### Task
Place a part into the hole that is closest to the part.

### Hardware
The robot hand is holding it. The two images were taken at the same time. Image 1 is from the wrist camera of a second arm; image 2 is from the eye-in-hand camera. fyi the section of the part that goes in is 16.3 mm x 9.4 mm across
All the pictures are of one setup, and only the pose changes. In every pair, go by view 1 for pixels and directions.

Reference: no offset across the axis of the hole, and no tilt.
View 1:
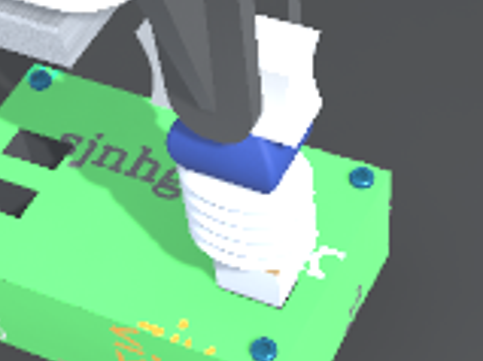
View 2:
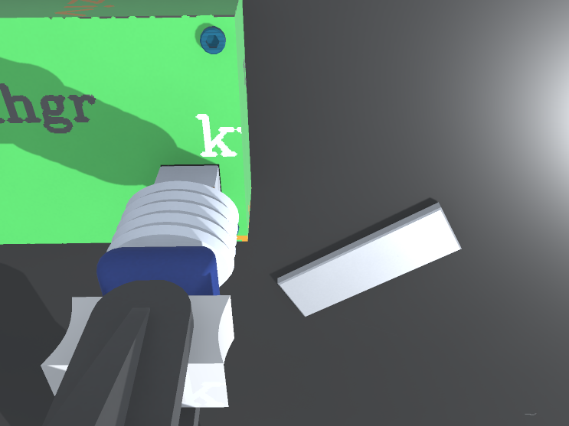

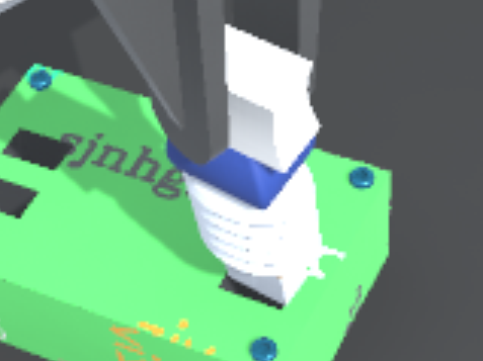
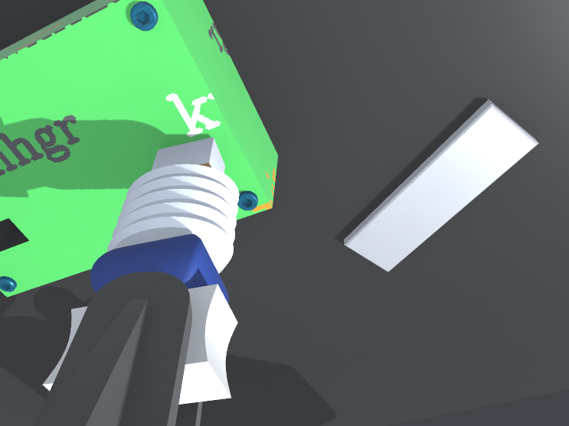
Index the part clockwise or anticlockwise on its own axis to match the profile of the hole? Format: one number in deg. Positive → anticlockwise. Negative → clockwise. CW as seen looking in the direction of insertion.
9

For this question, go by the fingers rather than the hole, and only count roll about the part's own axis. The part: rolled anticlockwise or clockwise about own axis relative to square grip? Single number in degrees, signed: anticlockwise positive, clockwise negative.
14

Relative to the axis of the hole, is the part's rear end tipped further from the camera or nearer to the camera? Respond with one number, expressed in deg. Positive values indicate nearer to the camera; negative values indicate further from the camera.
5

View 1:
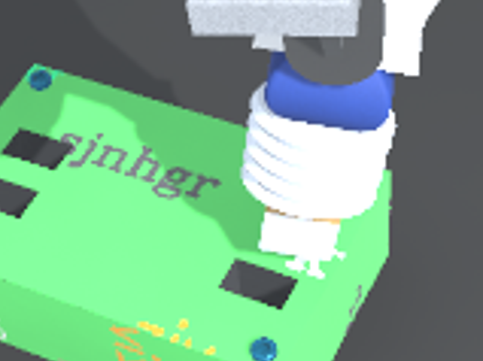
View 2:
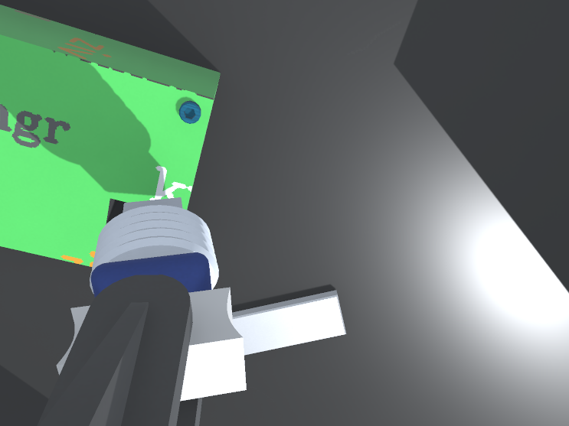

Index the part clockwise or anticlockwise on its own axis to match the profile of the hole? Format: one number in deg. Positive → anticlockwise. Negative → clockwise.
-18

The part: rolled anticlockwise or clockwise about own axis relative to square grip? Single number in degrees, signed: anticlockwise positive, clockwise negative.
-2

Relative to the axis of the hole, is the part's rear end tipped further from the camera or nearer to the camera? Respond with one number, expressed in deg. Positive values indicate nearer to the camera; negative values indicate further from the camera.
-1
